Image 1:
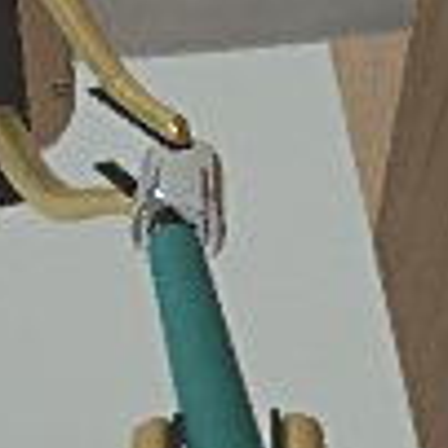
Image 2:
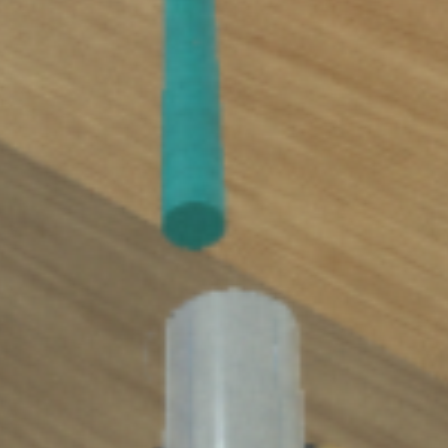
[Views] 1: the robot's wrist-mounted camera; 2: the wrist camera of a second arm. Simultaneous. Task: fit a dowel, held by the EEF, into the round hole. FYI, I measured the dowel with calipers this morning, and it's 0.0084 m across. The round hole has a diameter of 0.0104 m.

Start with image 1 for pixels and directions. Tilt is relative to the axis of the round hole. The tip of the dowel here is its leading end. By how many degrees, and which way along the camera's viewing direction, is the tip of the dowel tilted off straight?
1.8° away from the camera
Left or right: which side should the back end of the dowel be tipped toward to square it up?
Left
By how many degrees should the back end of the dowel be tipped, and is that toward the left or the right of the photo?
6.9°, toward the left.
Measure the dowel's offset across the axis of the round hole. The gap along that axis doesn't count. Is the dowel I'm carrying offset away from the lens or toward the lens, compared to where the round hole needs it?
It's offset toward the lens.
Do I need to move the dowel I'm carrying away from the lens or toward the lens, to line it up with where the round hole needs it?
I need to move it away from the lens.
